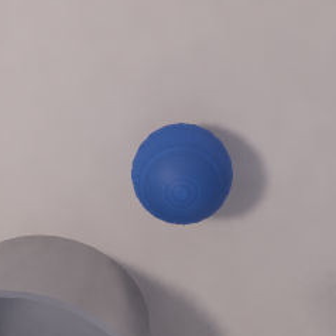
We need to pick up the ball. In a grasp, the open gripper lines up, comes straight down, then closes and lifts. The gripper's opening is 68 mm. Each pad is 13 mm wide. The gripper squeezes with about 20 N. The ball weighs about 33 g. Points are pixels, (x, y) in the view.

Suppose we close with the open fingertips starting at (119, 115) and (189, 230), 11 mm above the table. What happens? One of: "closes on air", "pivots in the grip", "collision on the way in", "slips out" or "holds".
holds
